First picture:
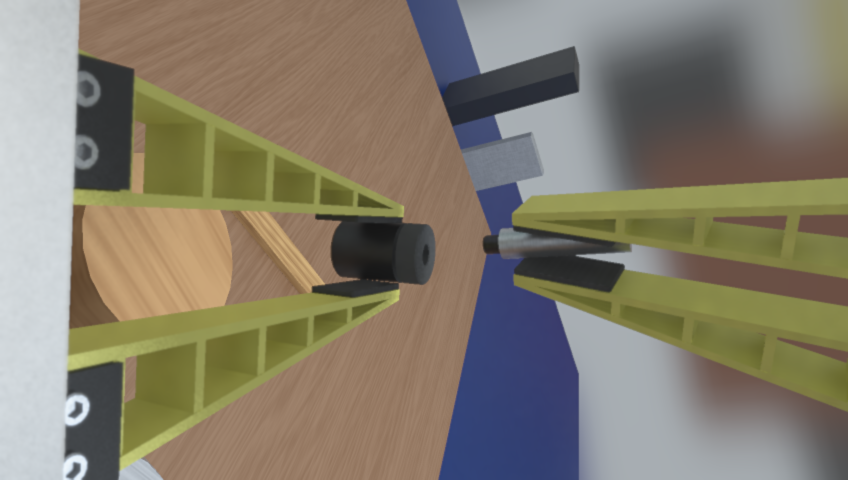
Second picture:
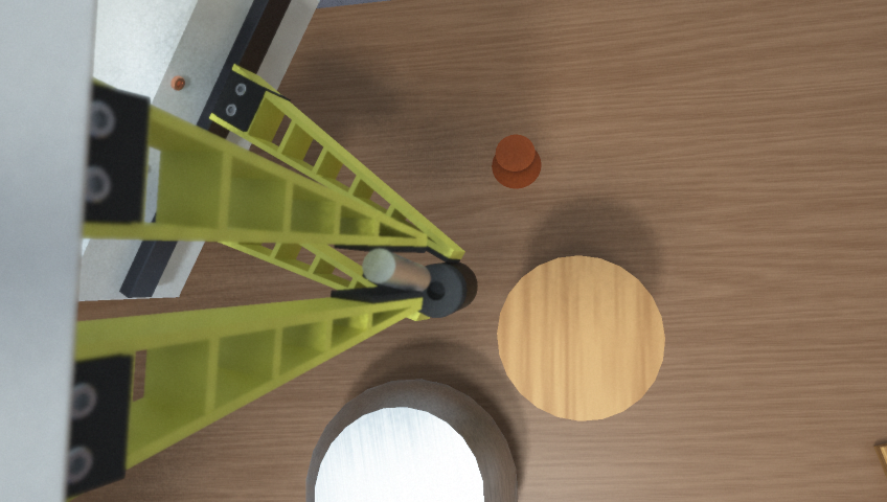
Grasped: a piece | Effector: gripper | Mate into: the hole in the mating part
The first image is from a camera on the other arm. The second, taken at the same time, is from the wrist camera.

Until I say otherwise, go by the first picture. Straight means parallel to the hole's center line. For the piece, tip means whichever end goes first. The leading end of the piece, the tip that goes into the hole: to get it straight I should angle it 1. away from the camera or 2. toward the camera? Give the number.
2

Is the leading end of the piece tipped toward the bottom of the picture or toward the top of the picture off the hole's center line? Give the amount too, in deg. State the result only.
down, 7°

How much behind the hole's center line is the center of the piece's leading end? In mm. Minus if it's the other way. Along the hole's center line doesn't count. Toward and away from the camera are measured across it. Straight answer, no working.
-2.1

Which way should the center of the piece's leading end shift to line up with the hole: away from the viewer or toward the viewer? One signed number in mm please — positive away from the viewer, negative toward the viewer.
2.1

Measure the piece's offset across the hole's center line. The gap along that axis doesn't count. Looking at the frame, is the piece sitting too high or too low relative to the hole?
Too high

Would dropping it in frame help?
Yes

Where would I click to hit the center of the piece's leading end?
(485, 244)

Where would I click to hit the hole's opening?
(426, 254)

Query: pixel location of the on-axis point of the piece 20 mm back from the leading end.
(562, 240)

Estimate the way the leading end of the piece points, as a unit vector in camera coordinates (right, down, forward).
[-0.92, 0.06, 0.39]

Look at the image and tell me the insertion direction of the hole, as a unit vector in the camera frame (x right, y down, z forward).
[-0.94, -0.07, 0.33]

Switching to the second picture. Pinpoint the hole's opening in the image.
(435, 291)

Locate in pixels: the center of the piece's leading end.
(421, 279)

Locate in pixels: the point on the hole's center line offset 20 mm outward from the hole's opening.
(417, 296)

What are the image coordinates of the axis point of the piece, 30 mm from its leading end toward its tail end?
(387, 268)

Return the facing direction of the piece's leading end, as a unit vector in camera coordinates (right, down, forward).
[0.23, 0.14, 0.96]

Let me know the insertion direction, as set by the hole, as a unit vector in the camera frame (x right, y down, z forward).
[0.24, -0.01, 0.97]

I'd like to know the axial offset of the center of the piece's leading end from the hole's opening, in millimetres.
16.7 mm

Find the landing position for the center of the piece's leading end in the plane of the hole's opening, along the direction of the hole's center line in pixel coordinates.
(436, 276)

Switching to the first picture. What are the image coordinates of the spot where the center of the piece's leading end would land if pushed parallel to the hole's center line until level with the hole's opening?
(424, 240)

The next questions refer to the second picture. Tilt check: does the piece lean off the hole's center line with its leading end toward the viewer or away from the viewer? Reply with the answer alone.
away

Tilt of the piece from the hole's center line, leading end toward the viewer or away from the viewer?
away

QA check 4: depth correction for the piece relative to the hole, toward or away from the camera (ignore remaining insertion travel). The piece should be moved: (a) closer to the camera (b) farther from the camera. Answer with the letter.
b

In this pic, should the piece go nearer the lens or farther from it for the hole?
Farther
